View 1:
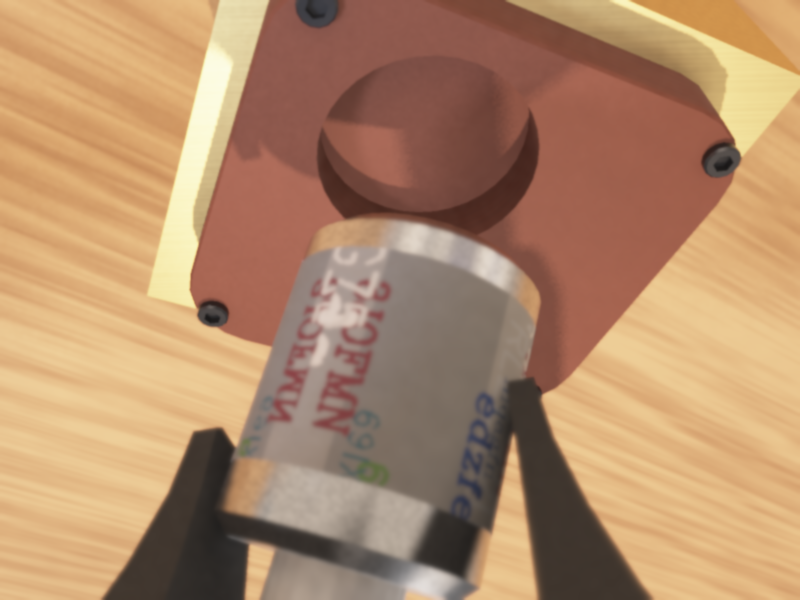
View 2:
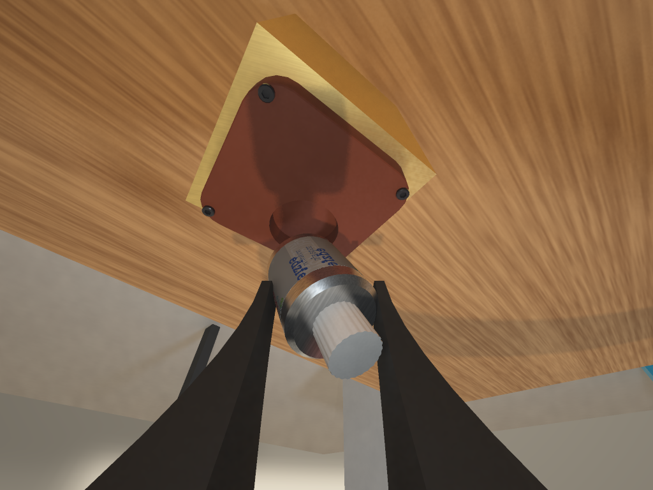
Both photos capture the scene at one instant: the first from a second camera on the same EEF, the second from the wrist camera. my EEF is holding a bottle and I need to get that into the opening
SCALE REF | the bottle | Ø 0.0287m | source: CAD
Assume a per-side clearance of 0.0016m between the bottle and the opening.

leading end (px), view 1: (425, 267)
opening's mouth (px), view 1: (427, 161)
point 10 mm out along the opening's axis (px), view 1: (432, 202)
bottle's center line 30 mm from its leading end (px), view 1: (356, 513)
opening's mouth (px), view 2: (303, 229)
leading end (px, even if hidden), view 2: (302, 265)
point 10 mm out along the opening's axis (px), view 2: (301, 244)
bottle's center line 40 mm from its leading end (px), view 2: (343, 333)
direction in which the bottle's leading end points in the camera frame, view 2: [-0.35, -0.37, 0.86]
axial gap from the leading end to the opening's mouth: 22.7 mm
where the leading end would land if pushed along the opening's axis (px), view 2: (307, 228)
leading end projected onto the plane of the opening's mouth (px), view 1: (416, 165)

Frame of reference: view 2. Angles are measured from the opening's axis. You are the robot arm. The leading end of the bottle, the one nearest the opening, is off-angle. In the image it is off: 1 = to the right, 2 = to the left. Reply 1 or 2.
2

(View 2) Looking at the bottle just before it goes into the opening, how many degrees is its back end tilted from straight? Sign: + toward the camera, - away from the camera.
+23°

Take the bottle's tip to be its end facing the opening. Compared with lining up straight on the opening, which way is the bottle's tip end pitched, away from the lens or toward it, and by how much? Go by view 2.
Away from the lens, 23°

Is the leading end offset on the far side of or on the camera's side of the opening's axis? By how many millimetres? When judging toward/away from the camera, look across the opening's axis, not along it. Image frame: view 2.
camera's side, 0.5 mm

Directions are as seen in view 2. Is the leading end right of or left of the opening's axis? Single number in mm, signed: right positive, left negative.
1.6

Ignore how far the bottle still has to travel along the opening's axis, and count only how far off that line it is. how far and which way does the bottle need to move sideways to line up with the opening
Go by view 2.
1.6 mm left
